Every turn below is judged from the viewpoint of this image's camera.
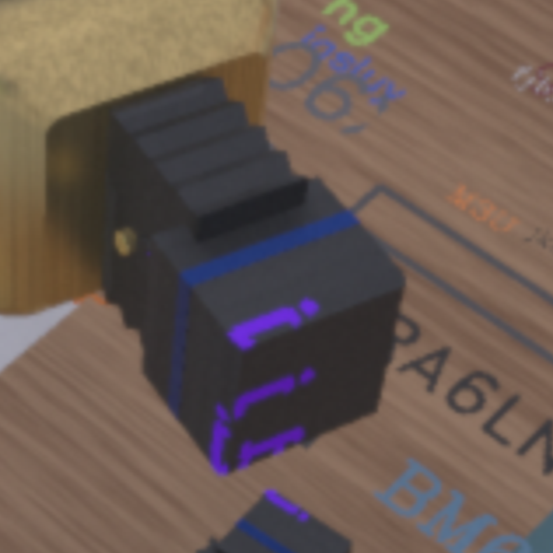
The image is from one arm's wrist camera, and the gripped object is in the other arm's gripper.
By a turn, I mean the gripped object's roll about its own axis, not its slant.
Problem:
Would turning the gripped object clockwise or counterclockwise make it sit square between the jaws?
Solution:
counterclockwise

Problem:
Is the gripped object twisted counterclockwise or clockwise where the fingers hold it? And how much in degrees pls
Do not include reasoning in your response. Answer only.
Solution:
7 degrees clockwise
